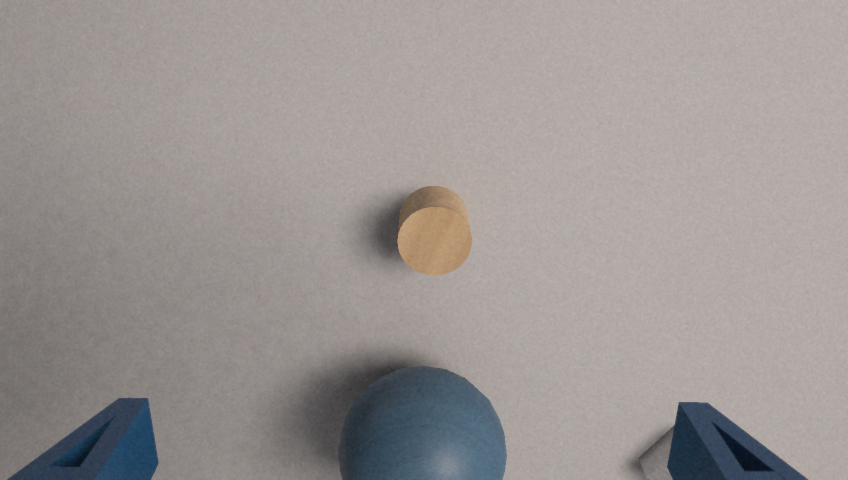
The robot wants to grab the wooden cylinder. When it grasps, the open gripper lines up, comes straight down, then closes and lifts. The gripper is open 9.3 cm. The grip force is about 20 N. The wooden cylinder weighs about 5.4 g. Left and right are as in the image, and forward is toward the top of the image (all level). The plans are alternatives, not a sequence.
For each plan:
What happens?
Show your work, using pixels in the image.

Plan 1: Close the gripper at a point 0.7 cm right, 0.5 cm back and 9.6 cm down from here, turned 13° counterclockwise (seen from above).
Open fingertips: (294, 276) and (589, 217)
Their height above the table: 2.5 cm
Way in: clear.
Between the pads: nothing. They close 0.4 cm short of it.
Answer: The fingers miss it, and close on air.

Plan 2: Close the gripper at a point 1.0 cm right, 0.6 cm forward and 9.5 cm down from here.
Open fingertips: (294, 214) and (602, 217)
Their height above the table: 2.6 cm
Way in: clear.
Between the pads: nothing. They close 0.5 cm short of it.
Answer: The fingers miss it, and close on air.
